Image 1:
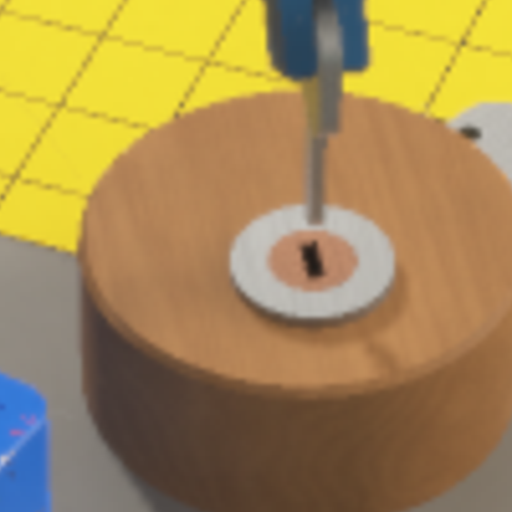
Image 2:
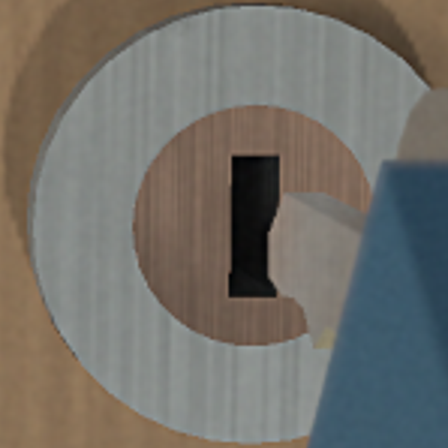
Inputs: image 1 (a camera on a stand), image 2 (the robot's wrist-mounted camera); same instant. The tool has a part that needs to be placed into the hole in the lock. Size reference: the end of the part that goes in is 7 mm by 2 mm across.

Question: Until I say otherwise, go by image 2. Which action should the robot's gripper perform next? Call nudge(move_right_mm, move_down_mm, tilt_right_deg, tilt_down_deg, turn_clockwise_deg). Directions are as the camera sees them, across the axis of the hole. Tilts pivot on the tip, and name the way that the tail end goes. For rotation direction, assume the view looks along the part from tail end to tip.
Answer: nudge(0.0, -0.3, 0, 0, 0)
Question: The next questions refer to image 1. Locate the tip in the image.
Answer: [312, 220]
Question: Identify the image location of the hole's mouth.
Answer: [312, 260]
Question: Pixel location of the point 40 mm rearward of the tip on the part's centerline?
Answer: [317, 8]
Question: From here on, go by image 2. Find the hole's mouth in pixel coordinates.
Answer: [254, 226]
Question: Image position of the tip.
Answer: [288, 254]
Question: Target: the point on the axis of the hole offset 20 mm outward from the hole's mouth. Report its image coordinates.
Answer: [353, 291]
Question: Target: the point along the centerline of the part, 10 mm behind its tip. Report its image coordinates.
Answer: [341, 289]
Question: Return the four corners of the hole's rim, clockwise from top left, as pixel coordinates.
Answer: [231, 155], [279, 155], [277, 296], [228, 296]
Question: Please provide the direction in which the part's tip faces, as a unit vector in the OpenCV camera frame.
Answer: [0.00, -0.08, 1.00]
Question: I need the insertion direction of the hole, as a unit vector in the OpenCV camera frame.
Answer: [0.00, -0.08, 1.00]
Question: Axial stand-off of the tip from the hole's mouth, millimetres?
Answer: 7.7 mm
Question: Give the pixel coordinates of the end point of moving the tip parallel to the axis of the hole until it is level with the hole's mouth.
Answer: [254, 231]
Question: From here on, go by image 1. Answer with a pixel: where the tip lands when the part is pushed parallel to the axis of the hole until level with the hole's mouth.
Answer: [311, 259]
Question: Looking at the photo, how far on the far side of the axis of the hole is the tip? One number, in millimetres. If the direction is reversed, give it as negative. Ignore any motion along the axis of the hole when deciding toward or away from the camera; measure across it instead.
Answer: 0.3
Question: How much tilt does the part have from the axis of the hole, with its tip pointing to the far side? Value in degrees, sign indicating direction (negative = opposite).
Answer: 0
